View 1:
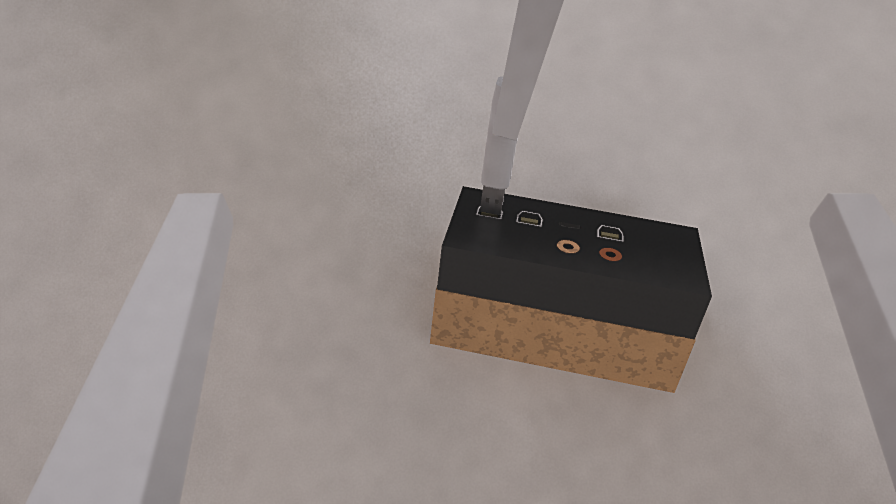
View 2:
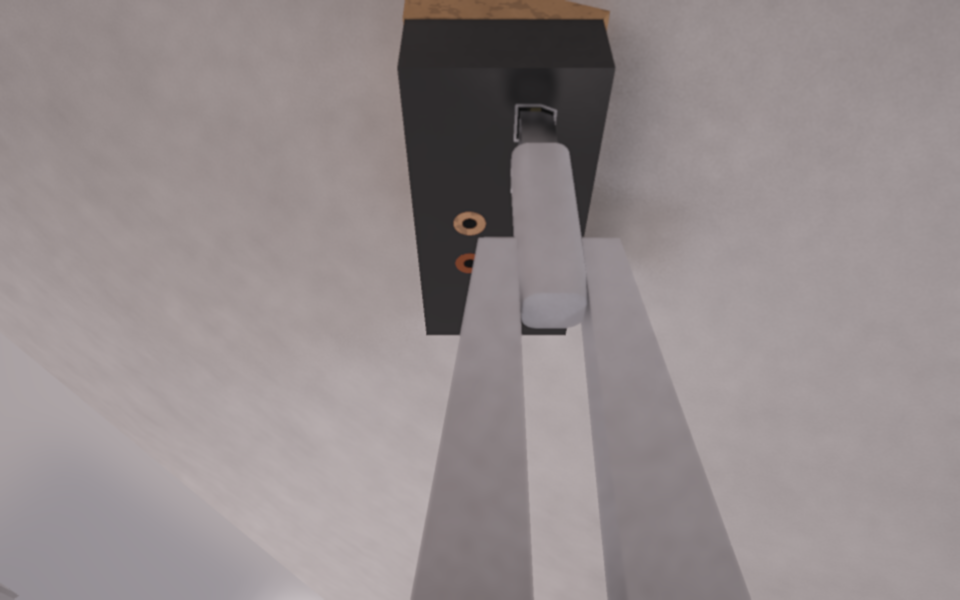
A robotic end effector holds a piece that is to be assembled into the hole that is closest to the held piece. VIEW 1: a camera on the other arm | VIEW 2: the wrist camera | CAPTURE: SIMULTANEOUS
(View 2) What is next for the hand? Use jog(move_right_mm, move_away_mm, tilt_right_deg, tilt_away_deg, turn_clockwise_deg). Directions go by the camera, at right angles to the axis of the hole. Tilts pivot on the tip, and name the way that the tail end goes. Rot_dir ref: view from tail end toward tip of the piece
jog(-0.1, -0.3, 0, 0, 0)
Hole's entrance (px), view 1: (490, 211)
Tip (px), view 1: (491, 209)
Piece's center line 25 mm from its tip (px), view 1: (500, 149)
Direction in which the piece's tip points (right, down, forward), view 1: [-0.10, 0.81, 0.57]
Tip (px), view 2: (536, 126)
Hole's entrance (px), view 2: (535, 123)
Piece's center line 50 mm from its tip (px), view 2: (553, 309)
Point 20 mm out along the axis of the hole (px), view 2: (540, 184)
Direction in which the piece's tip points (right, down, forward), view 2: [0.00, -0.77, 0.63]
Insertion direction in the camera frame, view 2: [0.00, -0.77, 0.63]
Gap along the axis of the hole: 0.9 mm
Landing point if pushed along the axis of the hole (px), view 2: (535, 124)
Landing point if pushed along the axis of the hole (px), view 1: (490, 211)
